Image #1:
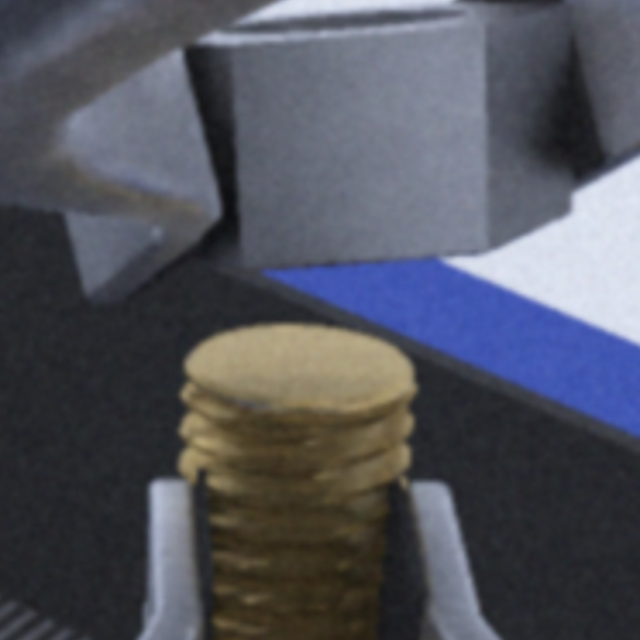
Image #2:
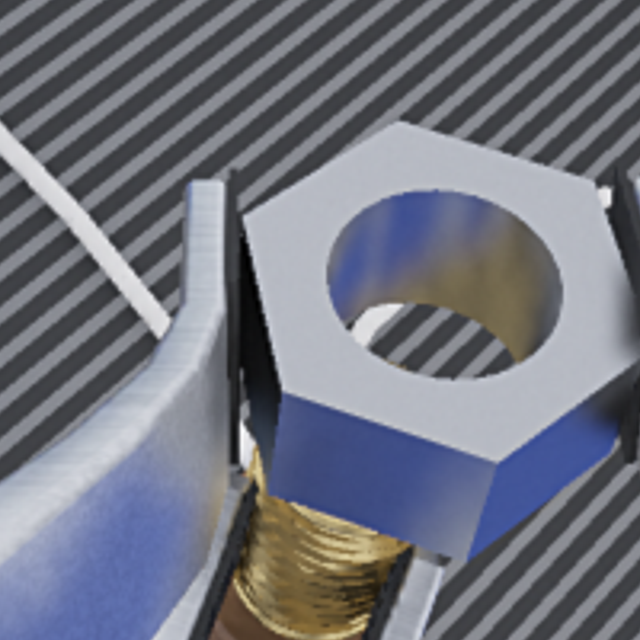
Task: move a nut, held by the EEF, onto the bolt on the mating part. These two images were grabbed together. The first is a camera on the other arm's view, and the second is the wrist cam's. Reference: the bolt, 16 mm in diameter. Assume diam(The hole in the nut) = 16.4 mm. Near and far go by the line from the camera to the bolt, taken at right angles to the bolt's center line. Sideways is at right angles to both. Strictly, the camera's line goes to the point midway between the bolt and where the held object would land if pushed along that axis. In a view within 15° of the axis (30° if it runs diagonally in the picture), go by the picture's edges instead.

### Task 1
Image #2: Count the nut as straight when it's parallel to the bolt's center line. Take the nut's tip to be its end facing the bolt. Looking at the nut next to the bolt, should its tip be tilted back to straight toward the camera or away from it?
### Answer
Its tip should be tilted back away from the camera.
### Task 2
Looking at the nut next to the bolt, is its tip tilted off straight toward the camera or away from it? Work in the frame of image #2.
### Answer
Its tip is tilted off toward the camera.
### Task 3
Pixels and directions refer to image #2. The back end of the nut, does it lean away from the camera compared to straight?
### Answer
Yes
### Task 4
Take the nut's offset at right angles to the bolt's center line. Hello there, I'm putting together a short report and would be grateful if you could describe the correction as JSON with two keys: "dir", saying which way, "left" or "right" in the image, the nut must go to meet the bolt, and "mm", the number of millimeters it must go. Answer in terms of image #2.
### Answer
{"dir": "left", "mm": 2.8}
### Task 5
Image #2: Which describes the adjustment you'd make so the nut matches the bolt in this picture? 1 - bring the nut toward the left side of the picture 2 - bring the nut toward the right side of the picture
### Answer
1
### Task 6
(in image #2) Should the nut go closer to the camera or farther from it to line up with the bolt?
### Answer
Closer
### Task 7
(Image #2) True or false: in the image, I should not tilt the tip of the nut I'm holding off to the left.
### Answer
False
